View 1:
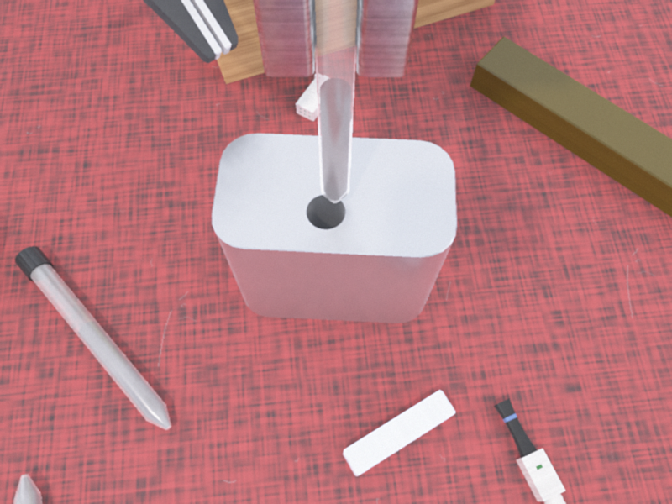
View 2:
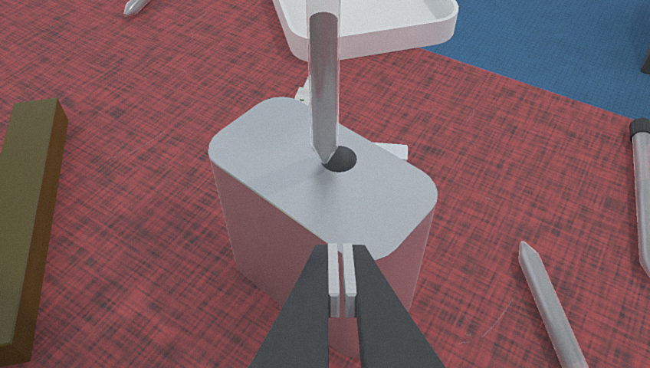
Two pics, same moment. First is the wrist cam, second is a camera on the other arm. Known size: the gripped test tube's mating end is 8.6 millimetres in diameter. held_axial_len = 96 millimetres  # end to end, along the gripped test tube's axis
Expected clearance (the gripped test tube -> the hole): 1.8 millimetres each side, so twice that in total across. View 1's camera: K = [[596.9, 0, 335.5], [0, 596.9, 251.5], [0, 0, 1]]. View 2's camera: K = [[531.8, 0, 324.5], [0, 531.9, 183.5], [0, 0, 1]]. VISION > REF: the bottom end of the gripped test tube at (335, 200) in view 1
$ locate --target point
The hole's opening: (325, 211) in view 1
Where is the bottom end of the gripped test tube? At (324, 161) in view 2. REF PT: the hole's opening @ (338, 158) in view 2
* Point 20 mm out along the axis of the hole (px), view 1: (325, 178)
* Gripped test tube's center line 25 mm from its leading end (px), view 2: (324, 103)
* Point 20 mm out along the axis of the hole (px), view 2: (339, 113)
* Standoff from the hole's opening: 0 mm
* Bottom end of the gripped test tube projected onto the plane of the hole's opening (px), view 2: (324, 161)
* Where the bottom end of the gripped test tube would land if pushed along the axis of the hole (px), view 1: (335, 200)
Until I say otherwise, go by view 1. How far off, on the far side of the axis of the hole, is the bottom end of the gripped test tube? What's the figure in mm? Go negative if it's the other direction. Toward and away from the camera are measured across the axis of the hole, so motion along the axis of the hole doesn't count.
4
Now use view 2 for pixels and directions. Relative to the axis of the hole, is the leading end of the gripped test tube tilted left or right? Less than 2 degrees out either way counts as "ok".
ok
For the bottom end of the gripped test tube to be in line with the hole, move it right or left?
Right
